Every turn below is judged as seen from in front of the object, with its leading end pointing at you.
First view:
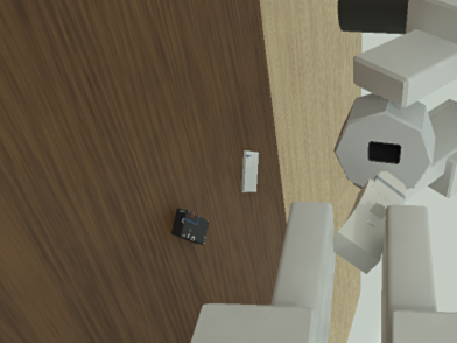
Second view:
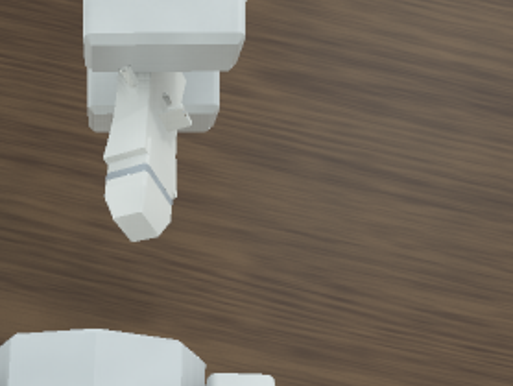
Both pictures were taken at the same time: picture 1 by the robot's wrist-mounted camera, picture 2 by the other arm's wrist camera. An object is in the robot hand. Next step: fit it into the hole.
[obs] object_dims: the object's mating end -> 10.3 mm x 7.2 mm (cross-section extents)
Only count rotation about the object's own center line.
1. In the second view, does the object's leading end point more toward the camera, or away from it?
Toward
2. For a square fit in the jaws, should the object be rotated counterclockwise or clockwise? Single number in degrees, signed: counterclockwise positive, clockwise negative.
-30
